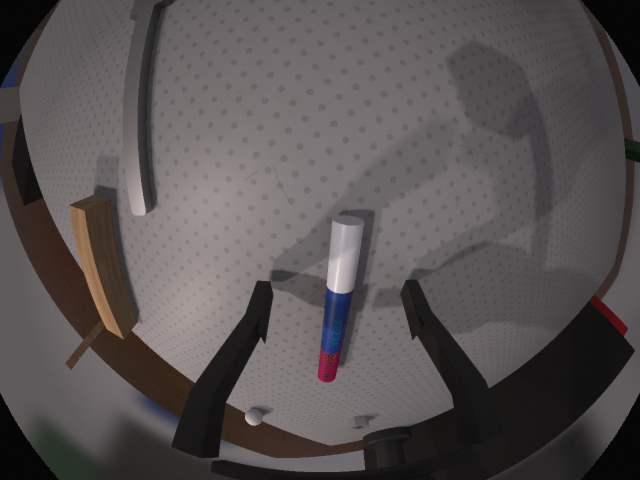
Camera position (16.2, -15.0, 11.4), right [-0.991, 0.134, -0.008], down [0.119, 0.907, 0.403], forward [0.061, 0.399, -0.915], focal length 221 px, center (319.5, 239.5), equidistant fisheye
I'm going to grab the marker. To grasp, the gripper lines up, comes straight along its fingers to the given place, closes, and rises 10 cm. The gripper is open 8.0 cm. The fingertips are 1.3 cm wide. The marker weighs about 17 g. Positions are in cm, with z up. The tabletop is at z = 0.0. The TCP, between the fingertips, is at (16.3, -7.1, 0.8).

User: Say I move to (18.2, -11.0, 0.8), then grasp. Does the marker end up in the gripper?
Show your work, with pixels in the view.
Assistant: Open fingertips: (224, 232) and (371, 232)
Their height above the table: 0.8 cm
Way in: clear.
The fingers overlap it by 1.1 cm from their tips.
Width at the pads: 1.7 cm
Once gripped, the pads press on it about 5° from head-on.
Weight: about 17 g
Center of mass: (335, 320)
The pads can hold that.
Answer: Yes
